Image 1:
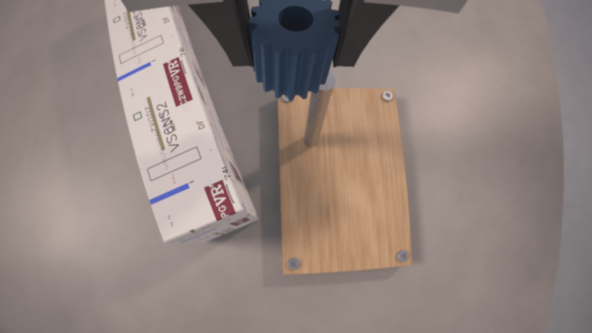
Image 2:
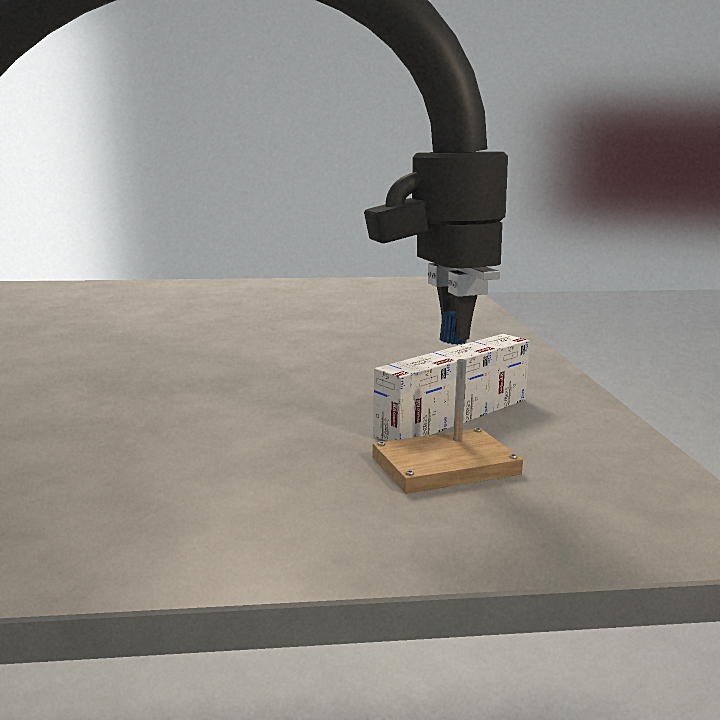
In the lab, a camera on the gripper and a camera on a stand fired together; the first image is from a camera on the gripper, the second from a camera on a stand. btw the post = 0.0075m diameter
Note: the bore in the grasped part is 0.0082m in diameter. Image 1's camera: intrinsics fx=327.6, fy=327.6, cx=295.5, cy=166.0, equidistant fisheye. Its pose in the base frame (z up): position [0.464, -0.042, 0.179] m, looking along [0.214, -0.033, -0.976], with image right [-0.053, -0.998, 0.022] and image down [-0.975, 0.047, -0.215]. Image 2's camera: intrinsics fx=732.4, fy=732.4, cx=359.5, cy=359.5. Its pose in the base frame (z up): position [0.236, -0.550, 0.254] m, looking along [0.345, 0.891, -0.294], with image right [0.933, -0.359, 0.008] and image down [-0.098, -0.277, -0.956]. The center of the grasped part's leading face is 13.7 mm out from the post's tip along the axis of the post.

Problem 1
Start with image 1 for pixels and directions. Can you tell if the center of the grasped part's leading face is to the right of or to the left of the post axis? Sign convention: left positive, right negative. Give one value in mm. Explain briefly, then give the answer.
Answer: Leading end at (291, 67), post at (324, 80)
Gap along the axis ≈ 13.7 mm
Pushed straight on, it lands at (290, 88)
Its miss has a component of 32.0 px left
Scale that way ≈ 3.05 px/mm
Offset = 32.0 / 3.05 = 10.5 mm
Answer: 10.5
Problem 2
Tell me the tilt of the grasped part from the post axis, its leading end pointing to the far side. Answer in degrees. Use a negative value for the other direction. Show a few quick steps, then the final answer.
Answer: If it were straight, the grasped part would be seen about 30° from end-on
It's seen about 33° from end-on
Its back end leans 33 - 30 = 3° to the far side, so its leading end points to the near side
Answer: -3
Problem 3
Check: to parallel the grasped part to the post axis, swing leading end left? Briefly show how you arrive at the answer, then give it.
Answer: Leading end at (291, 67)
20 mm back along its center line: (295, 23)
If it were straight, that would be at (292, 26)
The difference has a component of 2.6 px right
At about 4.25 px/mm, that's 2.6 / 4.25 = 0.6 mm
Its back end leans asin(0.6 / 20) = 2° that way, so its leading end points left
Answer: no
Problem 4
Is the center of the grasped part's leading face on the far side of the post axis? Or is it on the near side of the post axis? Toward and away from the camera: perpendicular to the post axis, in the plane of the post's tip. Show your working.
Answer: Image 1: leading end at (291, 67), post at (324, 80)
Image 2: leading end at (453, 340), post at (461, 360)
Let g be the gap along the axis, d the offset away from image 1's camera, and s the offset to the right in image 1
s ≈ -10.5 mm
In image 1 it looks 1.5 mm out along the axis: 0.47 g + 0.88 d + 0.09 s = 1.5
In image 2 it looks 15.5 mm out along the axis: 0.96 g + 0.1 d - 0.27 s = 15.5
Solving: g = 13.7 mm, d = -4.5 mm
Answer: near side
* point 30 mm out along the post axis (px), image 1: (335, 26)
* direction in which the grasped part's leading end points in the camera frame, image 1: [-0.06, 0.27, 0.96]
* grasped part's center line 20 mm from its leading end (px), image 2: (455, 316)
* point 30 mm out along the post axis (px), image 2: (463, 324)
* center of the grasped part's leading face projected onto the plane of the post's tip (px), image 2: (452, 356)
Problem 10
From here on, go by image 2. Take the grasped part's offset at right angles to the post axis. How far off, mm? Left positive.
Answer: 7.7 mm
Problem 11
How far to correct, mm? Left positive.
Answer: -7.7 mm
